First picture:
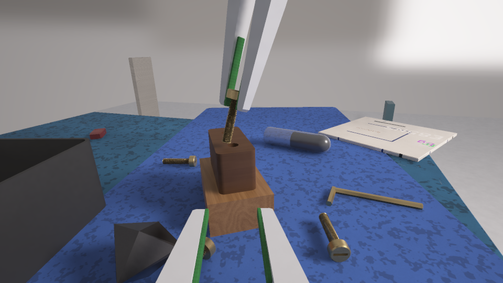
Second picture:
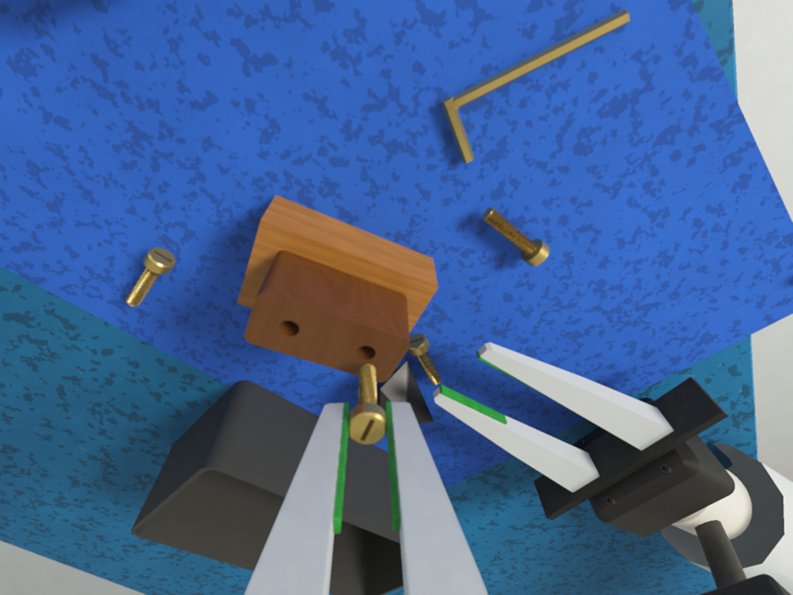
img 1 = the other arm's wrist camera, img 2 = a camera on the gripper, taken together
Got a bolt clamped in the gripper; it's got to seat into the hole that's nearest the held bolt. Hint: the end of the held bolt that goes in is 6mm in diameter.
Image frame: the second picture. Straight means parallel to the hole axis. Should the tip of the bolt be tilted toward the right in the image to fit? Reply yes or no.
yes
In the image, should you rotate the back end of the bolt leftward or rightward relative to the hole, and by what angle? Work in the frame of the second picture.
Leftward, 2°
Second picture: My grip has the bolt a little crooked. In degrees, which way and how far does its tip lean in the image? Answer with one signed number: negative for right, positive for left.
2°
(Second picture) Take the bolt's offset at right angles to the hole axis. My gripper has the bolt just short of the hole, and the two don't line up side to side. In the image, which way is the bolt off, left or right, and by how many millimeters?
Right, 1.1 mm
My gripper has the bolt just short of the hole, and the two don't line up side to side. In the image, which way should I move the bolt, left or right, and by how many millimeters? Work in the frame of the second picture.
Left, 1.1 mm
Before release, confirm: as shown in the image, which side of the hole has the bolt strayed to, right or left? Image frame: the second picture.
Right
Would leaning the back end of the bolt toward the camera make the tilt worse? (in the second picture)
Yes
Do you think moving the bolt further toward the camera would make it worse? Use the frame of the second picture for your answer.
No
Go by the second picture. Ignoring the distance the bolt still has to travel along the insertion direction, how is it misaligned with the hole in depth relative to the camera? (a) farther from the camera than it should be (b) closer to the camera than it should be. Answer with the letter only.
a
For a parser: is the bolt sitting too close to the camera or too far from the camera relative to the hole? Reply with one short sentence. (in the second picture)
It is too far from the camera.
